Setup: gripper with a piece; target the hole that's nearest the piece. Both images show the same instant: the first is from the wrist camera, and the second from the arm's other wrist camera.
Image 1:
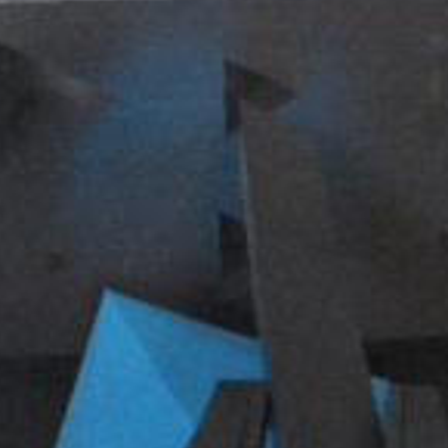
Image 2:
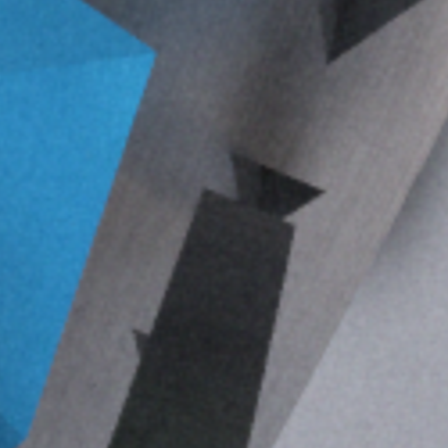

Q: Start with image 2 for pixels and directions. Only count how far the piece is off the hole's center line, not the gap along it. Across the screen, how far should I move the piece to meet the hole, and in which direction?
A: 3.1 mm to the right
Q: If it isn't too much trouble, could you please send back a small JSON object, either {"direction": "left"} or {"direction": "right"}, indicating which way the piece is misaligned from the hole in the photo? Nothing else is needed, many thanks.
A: {"direction": "left"}
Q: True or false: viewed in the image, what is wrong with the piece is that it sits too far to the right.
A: False
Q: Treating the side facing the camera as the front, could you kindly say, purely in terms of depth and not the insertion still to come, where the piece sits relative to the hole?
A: Behind it
